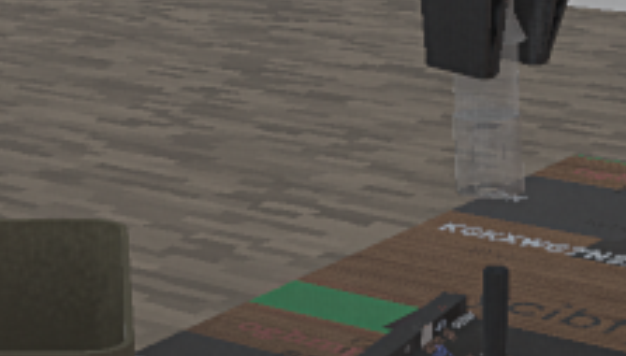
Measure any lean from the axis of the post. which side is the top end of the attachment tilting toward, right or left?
left
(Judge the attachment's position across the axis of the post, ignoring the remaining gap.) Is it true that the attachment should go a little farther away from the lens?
Yes
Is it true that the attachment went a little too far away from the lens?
No
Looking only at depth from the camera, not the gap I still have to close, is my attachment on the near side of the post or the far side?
It's on the near side.
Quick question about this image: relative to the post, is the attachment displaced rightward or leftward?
It's displaced leftward.
